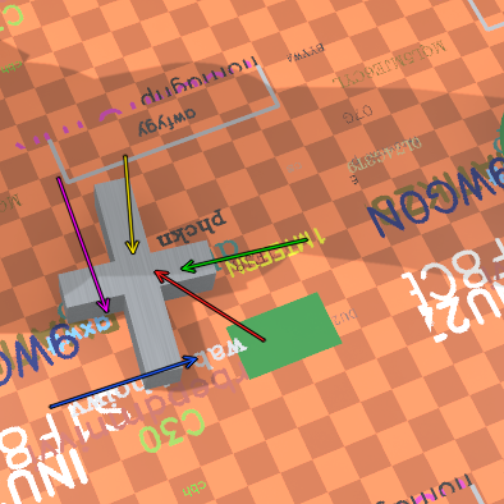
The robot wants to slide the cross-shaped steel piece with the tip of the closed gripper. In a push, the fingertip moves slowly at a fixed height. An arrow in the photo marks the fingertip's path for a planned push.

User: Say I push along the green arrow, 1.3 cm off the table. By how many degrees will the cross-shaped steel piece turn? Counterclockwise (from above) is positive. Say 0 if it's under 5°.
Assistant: 0
